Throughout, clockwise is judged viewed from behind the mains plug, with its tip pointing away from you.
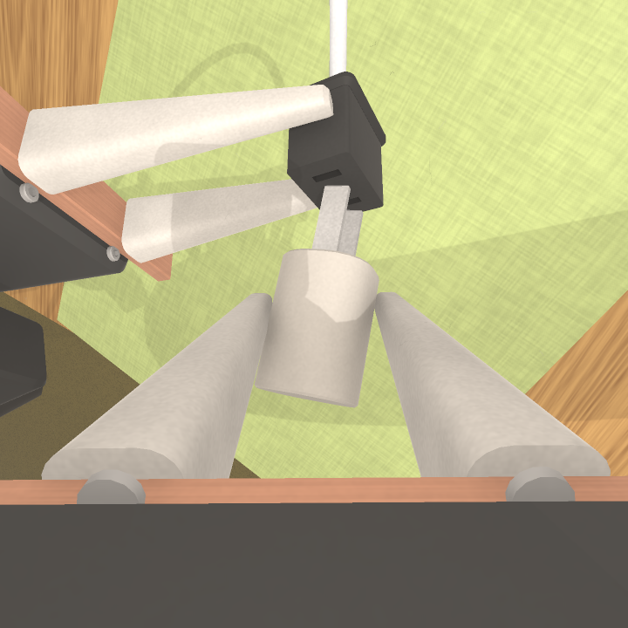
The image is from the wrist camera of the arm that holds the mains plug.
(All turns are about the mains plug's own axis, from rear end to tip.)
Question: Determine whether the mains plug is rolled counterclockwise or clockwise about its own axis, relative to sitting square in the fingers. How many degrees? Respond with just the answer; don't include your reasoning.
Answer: 19.1° counterclockwise
